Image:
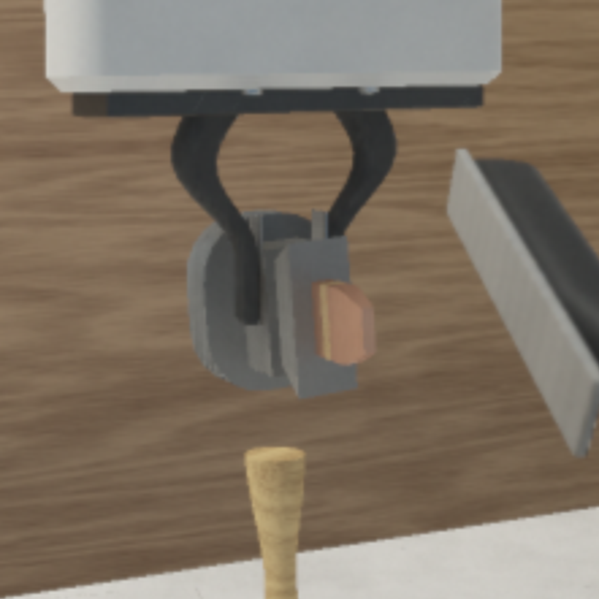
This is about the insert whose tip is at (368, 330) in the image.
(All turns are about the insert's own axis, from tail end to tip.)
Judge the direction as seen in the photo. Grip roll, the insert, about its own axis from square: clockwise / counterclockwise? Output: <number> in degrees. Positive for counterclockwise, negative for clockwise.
4
